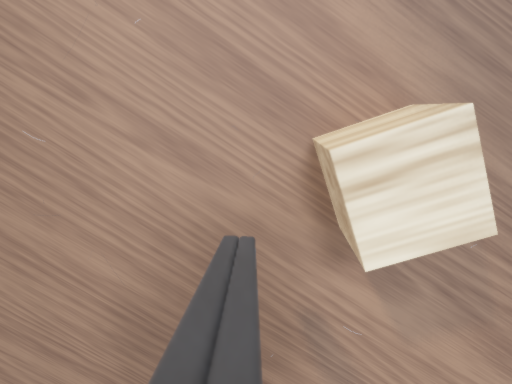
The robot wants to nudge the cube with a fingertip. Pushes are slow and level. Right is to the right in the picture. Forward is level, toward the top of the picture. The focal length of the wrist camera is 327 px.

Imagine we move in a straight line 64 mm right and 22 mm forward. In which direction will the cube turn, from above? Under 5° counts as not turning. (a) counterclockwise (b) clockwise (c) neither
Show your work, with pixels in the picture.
The push goes from [239, 241] to [414, 187].
In the picture, it goes mostly right.
The center of mass is at [390, 179]. Projected to the push's height, it's at [408, 189].
The push's line passes through the center of mass.
Pushing right, through the center of mass, slides it with almost no turn.
Answer: c

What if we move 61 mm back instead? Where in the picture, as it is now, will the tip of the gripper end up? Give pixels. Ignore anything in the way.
[241, 373]
